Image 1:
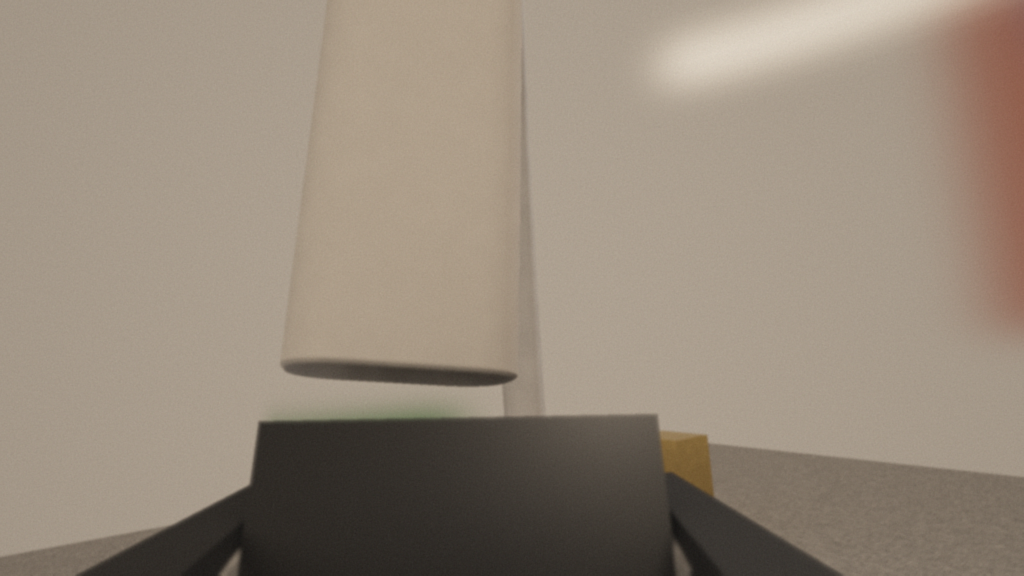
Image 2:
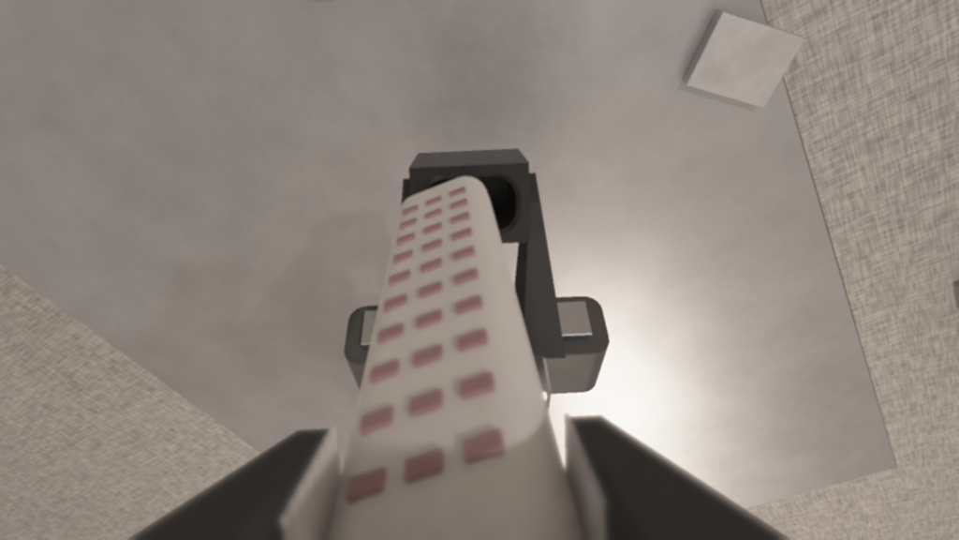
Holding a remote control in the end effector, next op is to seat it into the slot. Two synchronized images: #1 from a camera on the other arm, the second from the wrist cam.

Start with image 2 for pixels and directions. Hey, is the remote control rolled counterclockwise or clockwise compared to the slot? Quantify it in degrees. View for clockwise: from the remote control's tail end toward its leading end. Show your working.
Across its leading end, its midline runs from [404, 226] to [486, 194]
Matched to the slot, that would run from [400, 212] to [489, 207]
So it's rolled about 19° counterclockwise
=> Counterclockwise, 19 degrees
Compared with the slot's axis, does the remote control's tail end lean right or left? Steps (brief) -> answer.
Leading end at [445, 210]
50 mm back along its center line: [446, 272]
If it were straight, that would be at [438, 255]
The difference has a component of 7.7 px right
At about 3.83 px/mm, that's 7.7 / 3.83 = 2.0 mm
Its tail end leans asin(2.0 / 50) = 2° that way, so its leading end points left
=> Right
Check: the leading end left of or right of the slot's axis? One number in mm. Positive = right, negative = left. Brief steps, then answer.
Leading end at [445, 210], slot at [470, 206]
Gap along the axis ≈ 8.4 mm
Pushed straight in, it lands at [445, 205]
Its miss has a component of 24.8 px left
Scale that way ≈ 2.74 px/mm
Offset = 24.8 / 2.74 = 9.1 mm
=> -9.1
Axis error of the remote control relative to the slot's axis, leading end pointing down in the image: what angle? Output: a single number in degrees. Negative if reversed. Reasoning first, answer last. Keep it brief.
Leading end at [445, 210]
50 mm back along its center line: [446, 272]
If it were straight, that would be at [438, 255]
The difference has a component of 17.1 px down in the image
At about 3.62 px/mm, that's 17.1 / 3.62 = 4.7 mm
Its tail end leans asin(4.7 / 50) = 5° that way, so its leading end points up in the image
=> -5
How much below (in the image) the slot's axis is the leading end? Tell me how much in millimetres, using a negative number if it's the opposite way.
-0.5
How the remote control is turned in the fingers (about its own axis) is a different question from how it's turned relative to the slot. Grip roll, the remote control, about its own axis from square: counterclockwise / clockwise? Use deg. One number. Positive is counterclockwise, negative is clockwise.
18
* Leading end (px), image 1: [402, 376]
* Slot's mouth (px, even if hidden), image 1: [466, 435]
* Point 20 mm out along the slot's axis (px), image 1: [467, 295]
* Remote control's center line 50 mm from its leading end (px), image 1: [423, 70]
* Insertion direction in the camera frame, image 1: [0.02, 0.93, -0.37]
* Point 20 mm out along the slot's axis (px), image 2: [471, 219]
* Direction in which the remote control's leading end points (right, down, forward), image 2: [-0.06, -0.44, 0.90]
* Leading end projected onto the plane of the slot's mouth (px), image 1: [399, 437]
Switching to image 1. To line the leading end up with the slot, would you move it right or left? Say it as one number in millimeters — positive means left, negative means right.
-8.9
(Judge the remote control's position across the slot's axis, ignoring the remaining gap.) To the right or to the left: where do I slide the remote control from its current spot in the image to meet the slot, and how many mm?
To the right, 8.9 mm
